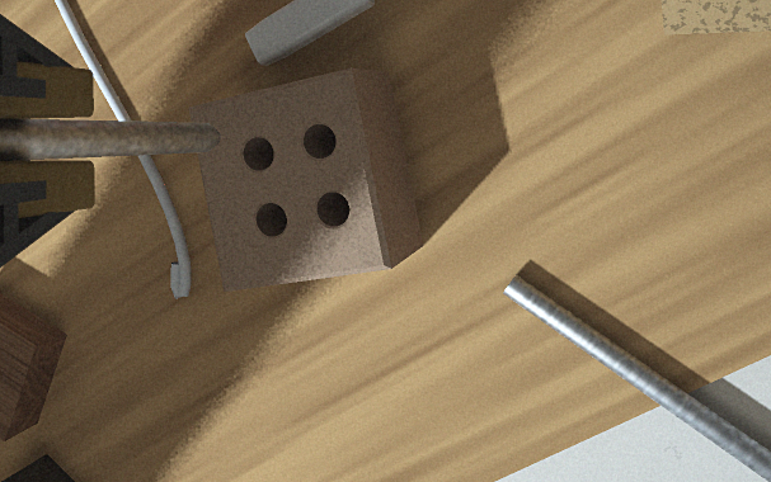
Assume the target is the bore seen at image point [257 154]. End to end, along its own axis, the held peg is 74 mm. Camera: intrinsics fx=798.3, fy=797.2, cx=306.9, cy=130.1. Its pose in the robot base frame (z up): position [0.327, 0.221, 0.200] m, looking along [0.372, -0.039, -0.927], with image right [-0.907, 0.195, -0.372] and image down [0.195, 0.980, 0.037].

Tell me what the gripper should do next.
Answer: Tilt the held peg's rear end 2 degrees toward the bottom of the picture, pivoting on its leading end. Shift the held peg 4.7 mm toward the bottom of the picture and 4.6 mm to the far side. Then push it straight in.
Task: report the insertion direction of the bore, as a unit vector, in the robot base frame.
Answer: [0.00, 0.00, -1.00]
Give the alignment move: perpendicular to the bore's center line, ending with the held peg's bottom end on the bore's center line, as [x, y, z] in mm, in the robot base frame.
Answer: [4.9, 4.3, 0.0]
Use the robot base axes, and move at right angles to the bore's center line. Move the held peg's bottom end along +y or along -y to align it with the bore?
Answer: +y
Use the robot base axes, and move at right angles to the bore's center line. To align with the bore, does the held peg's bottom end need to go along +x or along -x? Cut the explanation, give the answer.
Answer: +x
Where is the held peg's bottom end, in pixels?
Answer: (213, 137)
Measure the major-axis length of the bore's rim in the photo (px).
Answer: 34 px
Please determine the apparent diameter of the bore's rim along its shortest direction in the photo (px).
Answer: 30 px
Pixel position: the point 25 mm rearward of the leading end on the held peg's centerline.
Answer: (138, 138)
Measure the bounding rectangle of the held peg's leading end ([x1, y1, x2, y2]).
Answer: [205, 128, 220, 145]
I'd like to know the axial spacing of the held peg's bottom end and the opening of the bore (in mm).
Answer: 28.5 mm
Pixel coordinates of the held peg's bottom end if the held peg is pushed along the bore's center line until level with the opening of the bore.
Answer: (272, 131)
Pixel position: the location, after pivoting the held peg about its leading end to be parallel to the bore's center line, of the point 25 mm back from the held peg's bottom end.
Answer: (141, 144)
